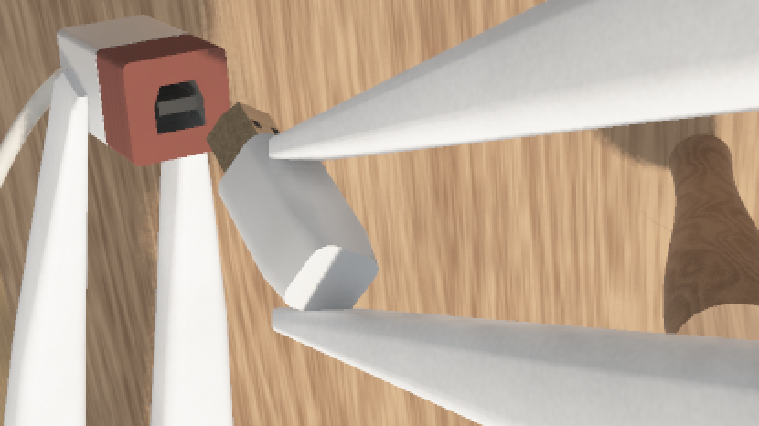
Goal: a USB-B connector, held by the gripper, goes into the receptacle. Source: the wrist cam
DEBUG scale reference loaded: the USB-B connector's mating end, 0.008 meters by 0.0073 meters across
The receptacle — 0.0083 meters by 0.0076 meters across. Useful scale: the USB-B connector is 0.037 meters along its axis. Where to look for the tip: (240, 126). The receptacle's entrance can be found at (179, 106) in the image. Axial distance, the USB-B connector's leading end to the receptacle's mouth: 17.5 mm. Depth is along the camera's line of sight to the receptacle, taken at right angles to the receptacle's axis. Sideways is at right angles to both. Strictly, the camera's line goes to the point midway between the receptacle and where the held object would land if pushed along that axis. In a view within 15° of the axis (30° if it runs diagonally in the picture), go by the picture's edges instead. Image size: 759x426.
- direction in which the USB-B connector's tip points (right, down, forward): [-0.31, -0.61, 0.73]
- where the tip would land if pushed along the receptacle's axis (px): (194, 102)

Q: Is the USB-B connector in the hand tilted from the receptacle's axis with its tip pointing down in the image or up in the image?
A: up

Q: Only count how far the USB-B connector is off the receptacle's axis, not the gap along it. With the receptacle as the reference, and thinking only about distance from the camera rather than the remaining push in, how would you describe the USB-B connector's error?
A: Further from the camera than the target

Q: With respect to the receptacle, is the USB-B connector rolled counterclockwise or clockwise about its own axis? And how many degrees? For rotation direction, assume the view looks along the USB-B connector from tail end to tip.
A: 31 degrees clockwise
